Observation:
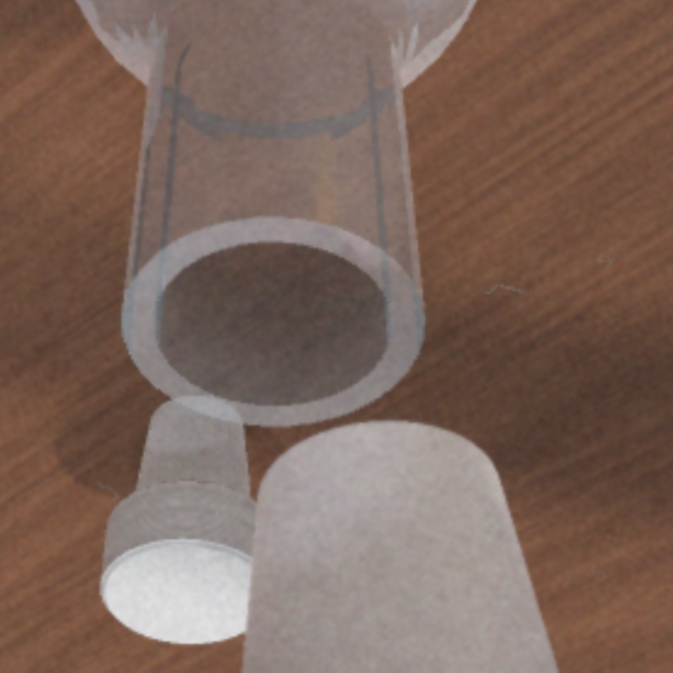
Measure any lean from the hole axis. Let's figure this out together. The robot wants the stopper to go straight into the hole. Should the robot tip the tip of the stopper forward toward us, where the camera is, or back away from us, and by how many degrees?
Back away from us, 2 degrees.

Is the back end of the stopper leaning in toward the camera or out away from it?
away

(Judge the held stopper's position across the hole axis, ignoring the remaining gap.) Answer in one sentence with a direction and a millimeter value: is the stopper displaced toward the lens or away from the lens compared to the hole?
It is displaced 11.3 mm toward the lens.

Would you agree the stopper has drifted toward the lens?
Yes

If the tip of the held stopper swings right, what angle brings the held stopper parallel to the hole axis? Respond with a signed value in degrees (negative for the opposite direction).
2

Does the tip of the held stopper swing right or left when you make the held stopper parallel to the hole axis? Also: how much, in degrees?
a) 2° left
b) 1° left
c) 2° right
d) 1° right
c
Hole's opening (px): [272, 327]
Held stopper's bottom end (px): [378, 496]
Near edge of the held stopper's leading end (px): [379, 421]
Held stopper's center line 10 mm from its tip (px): [390, 613]
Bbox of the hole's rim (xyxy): [154, 242, 392, 406]
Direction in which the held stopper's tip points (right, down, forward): [-0.02, -0.59, 0.81]
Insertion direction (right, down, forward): [0.02, -0.56, 0.83]
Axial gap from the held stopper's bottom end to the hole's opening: 27.9 mm
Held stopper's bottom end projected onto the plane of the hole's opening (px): [363, 245]
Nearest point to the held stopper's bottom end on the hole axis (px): [271, 580]
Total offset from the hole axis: 14.4 mm
